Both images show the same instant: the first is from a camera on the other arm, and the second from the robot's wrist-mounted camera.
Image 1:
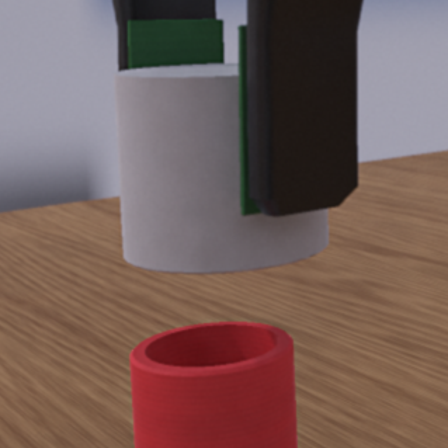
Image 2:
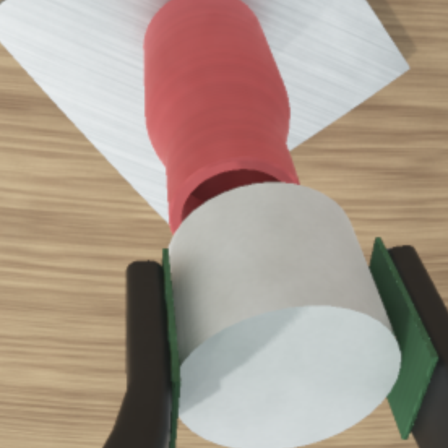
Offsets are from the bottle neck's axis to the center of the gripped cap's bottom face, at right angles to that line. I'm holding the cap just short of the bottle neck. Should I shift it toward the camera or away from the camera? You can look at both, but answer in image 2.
I should shift it away from the camera.
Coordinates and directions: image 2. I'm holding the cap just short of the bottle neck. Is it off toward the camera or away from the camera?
It's off toward the camera.
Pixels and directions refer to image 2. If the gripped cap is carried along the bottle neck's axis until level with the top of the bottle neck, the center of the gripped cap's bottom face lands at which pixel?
(249, 204)
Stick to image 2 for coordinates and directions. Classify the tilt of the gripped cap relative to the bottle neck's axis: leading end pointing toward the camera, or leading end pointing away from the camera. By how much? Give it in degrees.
0°
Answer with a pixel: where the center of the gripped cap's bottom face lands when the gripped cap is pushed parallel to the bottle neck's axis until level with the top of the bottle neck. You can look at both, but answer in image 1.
(232, 343)
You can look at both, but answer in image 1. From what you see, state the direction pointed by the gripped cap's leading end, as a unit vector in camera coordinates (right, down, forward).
[0.02, 0.99, 0.10]
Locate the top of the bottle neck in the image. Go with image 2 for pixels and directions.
(237, 215)
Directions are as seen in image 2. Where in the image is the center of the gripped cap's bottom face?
(261, 258)
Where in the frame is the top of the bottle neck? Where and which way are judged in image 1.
(212, 344)
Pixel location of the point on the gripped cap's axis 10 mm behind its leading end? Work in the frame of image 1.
(224, 160)
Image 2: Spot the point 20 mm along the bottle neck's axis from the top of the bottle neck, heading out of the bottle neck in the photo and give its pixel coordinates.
(258, 323)
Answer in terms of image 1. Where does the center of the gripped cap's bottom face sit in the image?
(228, 249)
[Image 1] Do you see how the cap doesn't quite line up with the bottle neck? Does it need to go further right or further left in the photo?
It needs to go further left.
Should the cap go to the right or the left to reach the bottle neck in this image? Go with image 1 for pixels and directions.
The left
